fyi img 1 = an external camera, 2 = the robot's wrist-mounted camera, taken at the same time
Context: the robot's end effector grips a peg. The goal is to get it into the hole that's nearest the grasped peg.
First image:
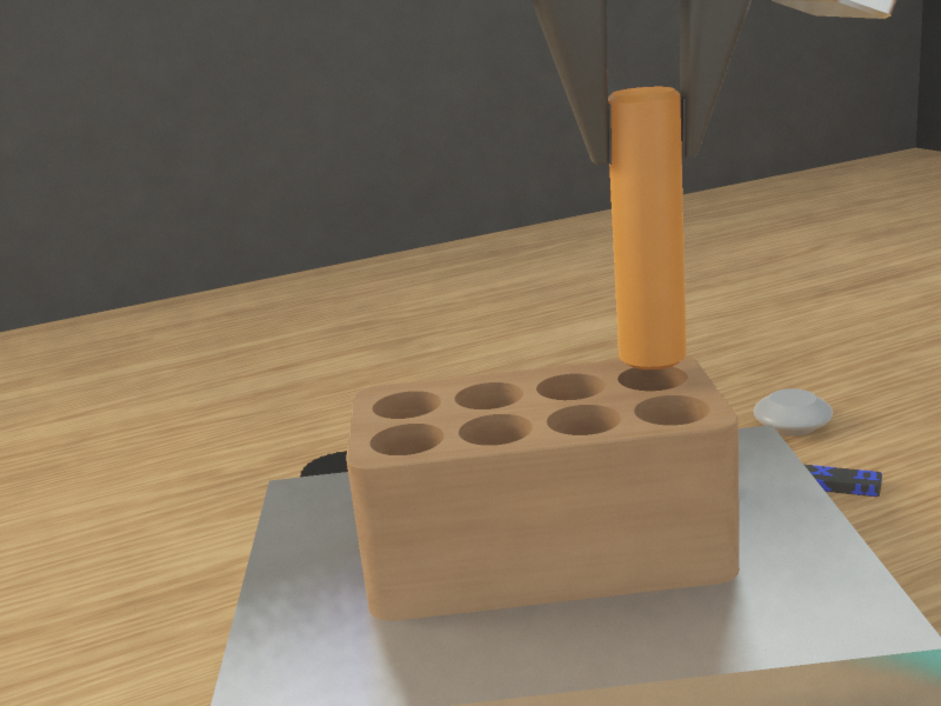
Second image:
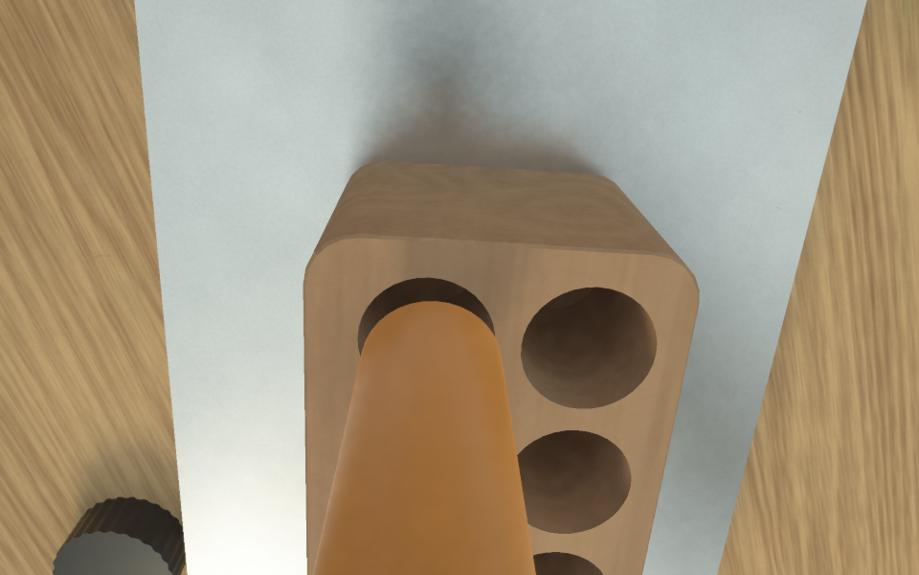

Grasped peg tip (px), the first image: [652, 359]
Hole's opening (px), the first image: [652, 377]
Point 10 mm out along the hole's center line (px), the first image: [651, 354]
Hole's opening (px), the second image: [426, 341]
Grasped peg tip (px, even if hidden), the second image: [431, 360]
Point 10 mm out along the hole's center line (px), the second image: [425, 365]
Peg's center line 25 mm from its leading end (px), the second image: [429, 435]
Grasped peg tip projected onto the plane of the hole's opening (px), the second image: [432, 341]
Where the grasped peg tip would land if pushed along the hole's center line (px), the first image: [653, 378]
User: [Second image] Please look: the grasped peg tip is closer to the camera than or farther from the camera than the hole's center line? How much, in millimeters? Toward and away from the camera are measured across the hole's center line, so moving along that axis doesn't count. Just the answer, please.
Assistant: 0.2 mm closer
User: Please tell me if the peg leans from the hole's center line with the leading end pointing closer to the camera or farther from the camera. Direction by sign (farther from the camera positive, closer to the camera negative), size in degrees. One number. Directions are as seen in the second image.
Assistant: 0
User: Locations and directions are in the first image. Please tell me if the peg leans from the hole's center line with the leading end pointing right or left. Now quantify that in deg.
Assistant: 0°
